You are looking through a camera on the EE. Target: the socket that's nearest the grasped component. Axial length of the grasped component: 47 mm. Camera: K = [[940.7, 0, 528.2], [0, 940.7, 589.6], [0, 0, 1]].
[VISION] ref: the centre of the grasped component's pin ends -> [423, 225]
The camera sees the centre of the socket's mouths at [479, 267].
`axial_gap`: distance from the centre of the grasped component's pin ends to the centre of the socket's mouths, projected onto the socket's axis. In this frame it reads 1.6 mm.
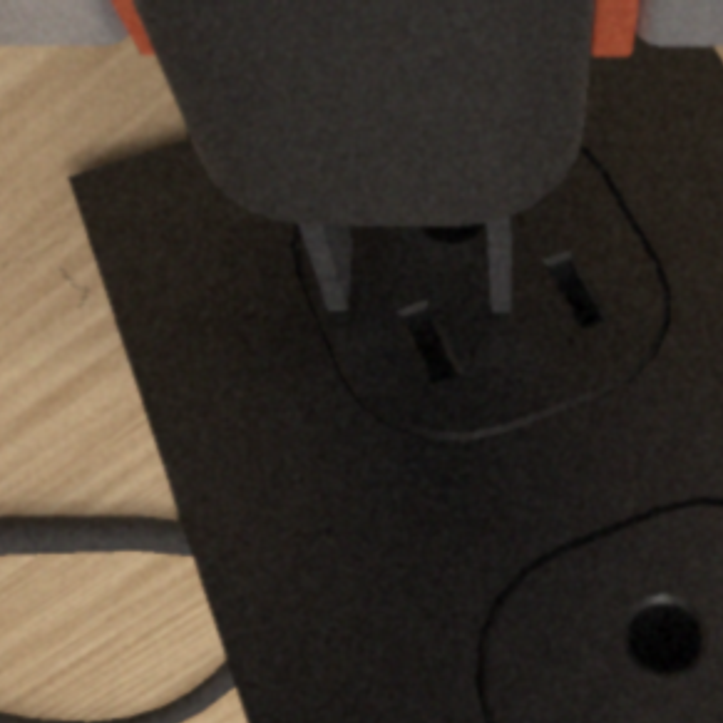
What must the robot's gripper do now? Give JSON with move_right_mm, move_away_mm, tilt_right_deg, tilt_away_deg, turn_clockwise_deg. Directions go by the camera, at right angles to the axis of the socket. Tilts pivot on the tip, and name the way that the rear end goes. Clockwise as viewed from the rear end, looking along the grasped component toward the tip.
{"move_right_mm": 4.1, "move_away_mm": -3.3, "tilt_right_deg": 0, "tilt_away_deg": 3, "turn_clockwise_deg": -23}
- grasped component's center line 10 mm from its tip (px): [409, 130]
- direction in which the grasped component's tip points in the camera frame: [-0.01, 0.31, 0.95]
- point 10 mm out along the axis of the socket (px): [472, 172]
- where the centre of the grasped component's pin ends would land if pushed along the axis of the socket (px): [425, 240]
